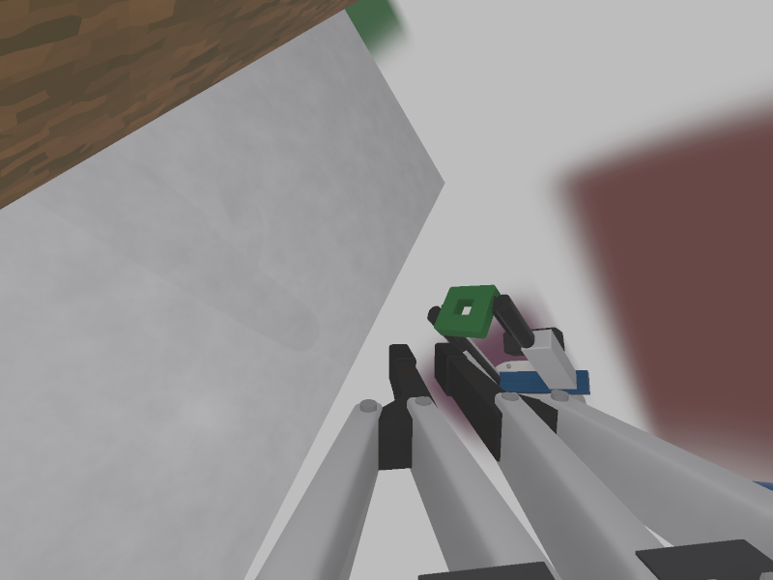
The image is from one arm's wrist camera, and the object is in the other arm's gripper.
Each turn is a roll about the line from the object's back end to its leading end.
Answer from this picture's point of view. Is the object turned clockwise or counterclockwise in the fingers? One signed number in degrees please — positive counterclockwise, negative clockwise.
-10.6

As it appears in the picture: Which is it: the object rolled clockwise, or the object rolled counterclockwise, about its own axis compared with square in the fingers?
Clockwise

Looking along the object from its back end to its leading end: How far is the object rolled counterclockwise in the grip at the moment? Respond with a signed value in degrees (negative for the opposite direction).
10.6

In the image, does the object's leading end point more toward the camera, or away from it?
Toward
